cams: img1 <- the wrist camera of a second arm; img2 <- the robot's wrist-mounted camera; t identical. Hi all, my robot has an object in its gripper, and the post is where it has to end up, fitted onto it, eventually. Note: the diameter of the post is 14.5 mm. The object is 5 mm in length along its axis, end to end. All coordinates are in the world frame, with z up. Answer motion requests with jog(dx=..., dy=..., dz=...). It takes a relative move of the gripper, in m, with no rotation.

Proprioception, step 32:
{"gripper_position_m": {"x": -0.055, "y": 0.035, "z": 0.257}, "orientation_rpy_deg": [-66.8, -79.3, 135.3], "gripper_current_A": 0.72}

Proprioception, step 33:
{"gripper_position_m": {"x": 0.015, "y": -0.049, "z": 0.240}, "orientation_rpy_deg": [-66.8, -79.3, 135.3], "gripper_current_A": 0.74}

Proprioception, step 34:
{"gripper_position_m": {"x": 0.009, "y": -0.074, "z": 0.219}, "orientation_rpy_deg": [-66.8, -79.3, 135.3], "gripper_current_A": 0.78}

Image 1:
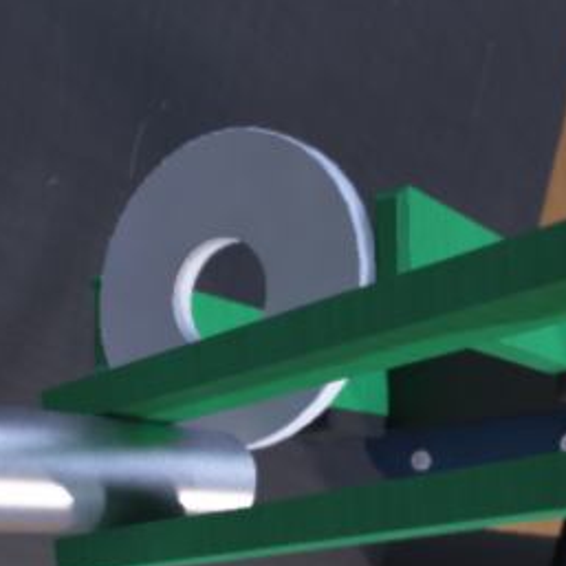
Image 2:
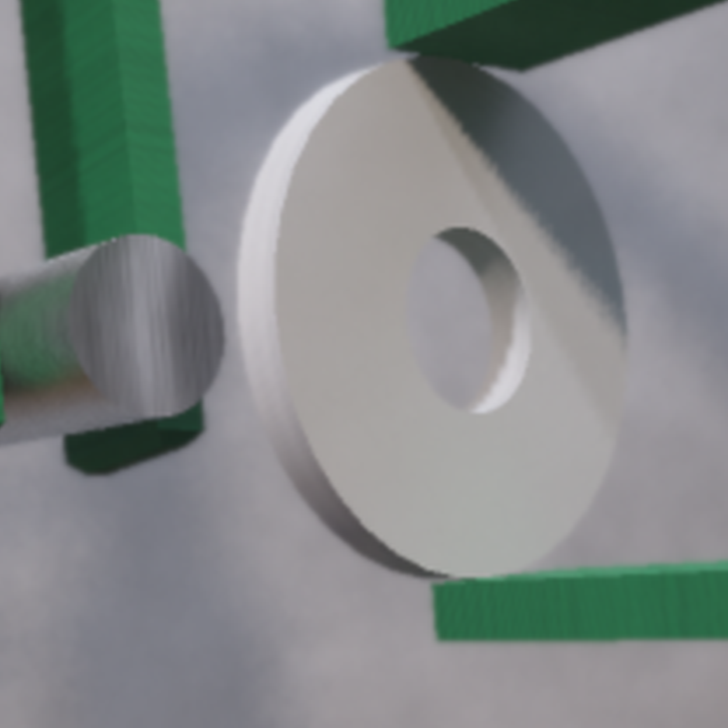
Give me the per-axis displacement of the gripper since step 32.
{"x": 0.064, "y": -0.109, "z": -0.038}
